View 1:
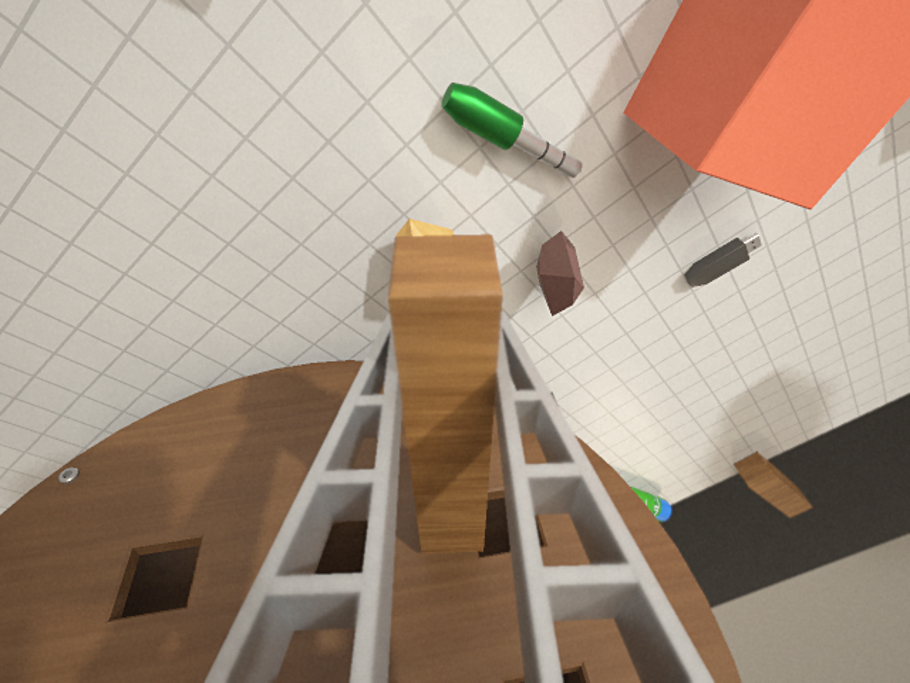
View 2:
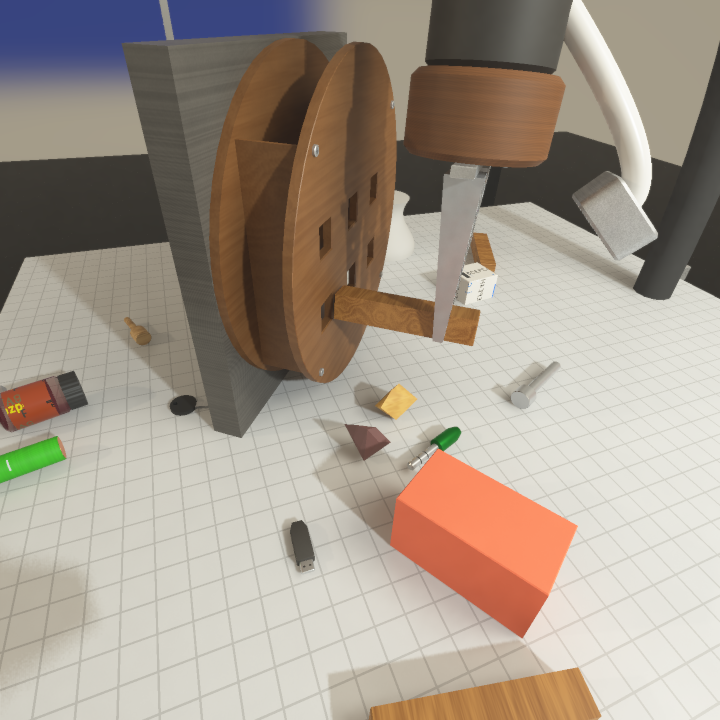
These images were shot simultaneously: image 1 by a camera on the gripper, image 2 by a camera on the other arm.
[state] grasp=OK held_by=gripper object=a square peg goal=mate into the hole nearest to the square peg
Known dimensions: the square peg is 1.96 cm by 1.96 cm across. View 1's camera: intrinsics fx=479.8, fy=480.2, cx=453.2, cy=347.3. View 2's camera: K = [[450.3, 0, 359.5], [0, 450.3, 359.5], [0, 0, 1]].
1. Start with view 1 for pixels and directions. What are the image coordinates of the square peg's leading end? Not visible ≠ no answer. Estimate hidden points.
[451, 523]
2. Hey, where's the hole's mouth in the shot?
[504, 518]
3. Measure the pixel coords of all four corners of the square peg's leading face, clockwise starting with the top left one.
[424, 499], [477, 497], [481, 550], [423, 552]
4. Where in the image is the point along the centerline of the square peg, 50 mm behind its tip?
[449, 433]
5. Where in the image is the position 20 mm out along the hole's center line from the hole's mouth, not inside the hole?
[508, 487]
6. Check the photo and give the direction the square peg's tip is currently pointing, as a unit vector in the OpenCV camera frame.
[0.01, 0.72, 0.69]
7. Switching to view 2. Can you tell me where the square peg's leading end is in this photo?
[338, 301]
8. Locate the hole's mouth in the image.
[327, 312]
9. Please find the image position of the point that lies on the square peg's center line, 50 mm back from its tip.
[403, 314]
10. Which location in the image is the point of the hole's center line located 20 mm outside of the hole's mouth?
[353, 318]
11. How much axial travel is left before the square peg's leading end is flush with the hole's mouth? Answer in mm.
2 mm
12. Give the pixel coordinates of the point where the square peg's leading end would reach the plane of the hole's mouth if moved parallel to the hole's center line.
[335, 301]
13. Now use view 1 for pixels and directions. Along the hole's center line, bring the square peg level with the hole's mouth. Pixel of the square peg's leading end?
[451, 526]
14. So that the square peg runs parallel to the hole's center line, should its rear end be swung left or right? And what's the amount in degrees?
0°
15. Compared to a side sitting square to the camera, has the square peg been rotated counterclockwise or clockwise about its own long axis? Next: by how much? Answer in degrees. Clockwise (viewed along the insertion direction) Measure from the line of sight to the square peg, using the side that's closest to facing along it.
0°
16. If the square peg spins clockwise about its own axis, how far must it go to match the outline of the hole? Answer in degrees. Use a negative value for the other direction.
-8
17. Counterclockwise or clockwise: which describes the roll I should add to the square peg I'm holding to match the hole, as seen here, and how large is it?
Counterclockwise, 8°.
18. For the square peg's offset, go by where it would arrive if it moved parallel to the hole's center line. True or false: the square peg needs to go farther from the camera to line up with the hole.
True
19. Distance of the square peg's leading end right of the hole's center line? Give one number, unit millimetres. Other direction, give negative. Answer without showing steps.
-17
